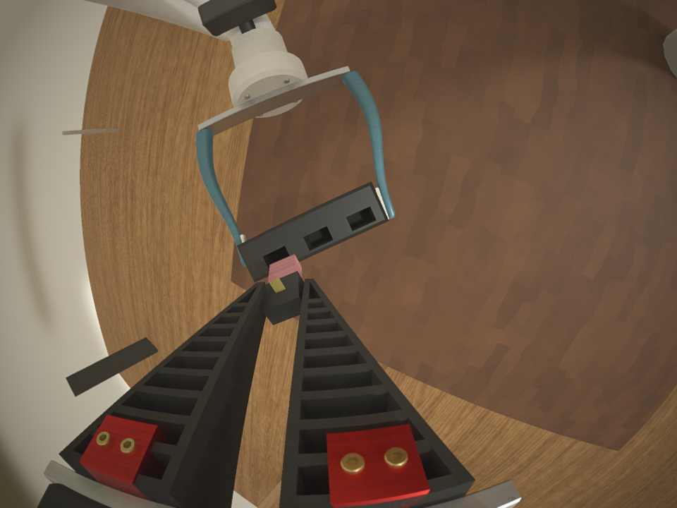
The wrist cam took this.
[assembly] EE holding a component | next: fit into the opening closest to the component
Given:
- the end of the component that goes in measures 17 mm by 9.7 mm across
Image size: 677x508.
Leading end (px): x=285, y=265
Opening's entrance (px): x=276, y=257
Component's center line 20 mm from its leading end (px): x=285, y=283
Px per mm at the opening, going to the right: 1.4
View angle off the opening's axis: 16°
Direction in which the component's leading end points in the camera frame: [-0.15, -0.48, 0.86]
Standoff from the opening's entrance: 0.0177 m
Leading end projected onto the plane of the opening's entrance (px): x=290, y=260
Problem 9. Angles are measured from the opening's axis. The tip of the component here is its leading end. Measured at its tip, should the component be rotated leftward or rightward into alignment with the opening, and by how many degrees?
Rightward, 10°
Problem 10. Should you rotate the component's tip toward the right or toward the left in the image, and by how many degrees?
Toward the right, 10°
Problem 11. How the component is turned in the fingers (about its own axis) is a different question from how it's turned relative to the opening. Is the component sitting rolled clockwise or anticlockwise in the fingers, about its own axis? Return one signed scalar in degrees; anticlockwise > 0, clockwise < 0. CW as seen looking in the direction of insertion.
+19
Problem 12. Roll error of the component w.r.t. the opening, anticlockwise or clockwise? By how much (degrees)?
2° clockwise
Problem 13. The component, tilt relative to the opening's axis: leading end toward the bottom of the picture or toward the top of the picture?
Up
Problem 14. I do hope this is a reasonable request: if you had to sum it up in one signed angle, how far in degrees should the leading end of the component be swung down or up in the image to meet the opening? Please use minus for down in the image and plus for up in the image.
-20°
